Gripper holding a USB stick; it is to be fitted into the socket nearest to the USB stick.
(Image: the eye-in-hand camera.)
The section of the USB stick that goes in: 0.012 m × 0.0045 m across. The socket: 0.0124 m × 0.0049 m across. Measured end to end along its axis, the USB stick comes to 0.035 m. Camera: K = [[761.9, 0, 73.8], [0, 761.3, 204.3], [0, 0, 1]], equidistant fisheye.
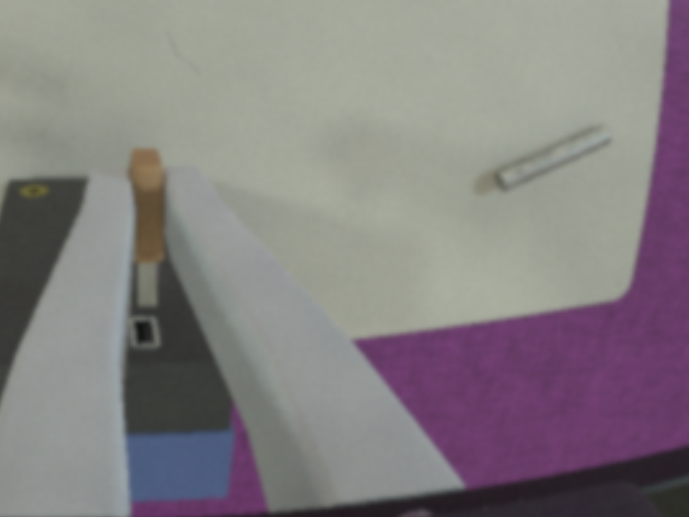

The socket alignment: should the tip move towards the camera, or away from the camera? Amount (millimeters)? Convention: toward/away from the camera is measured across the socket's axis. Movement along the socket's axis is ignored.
Towards, 0.1 mm

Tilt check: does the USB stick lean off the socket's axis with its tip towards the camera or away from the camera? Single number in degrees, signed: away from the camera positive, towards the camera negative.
0.3
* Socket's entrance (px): (144, 331)
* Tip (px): (145, 295)
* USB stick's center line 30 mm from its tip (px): (146, 177)
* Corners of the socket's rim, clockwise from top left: (132, 319), (152, 319), (156, 344), (135, 345)
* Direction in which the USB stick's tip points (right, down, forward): [0.03, 0.93, 0.36]
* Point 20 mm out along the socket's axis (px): (145, 258)
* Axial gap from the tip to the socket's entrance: 10.3 mm
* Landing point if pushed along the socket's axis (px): (144, 331)
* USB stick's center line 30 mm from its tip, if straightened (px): (146, 177)
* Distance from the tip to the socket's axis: 0.1 mm
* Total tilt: 0.3 deg
